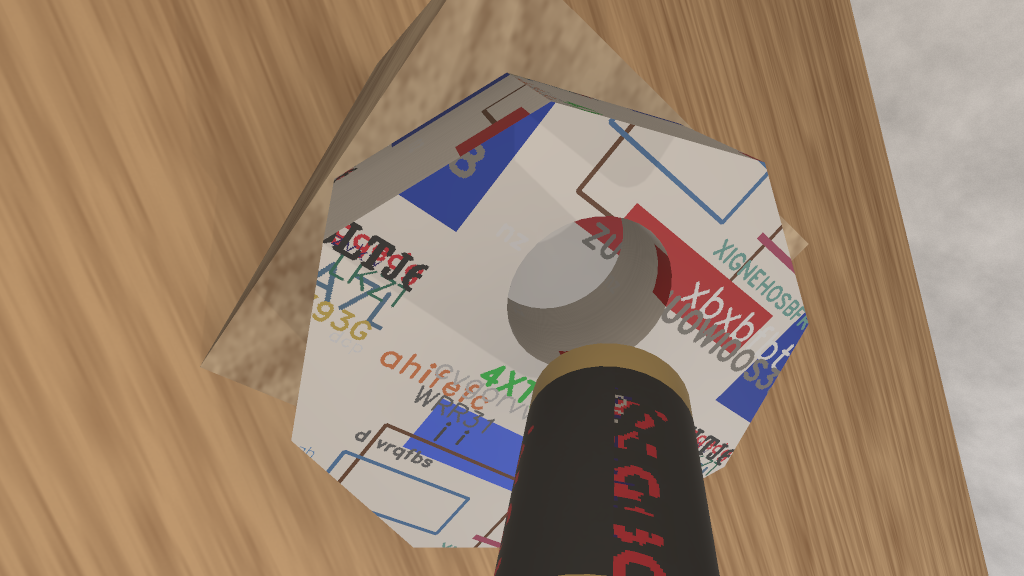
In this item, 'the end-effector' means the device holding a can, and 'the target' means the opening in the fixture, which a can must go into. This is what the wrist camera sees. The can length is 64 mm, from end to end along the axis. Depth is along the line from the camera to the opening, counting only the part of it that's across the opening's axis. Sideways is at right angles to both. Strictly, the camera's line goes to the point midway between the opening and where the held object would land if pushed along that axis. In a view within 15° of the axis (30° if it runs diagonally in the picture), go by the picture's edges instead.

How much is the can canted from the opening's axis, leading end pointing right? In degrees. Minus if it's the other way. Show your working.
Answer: Leading end at [609, 401]
30 mm back along its center line: [606, 520]
If it were straight, that would be at [676, 518]
The difference has a component of 59.4 px left
At about 6.03 px/mm, that's 59.4 / 6.03 = 9.9 mm
Its back end leans asin(9.9 / 30) = 19° that way, so its leading end points right
Answer: 19
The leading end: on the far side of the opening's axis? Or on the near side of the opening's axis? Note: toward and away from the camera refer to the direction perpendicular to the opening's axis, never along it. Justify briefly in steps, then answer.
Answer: Leading end at [609, 401], opening at [591, 297]
Gap along the axis ≈ 16.1 mm
Pushed straight in, it lands at [584, 357]
Its miss has a component of 47.5 px to the far side
Scale that way ≈ 3.44 px/mm
Offset = 47.5 / 3.44 = 13.8 mm
Answer: Far side
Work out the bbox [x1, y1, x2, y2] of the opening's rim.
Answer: [507, 216, 671, 367]
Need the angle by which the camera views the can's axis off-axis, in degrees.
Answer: 40°
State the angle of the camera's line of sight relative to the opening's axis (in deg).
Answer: 36°
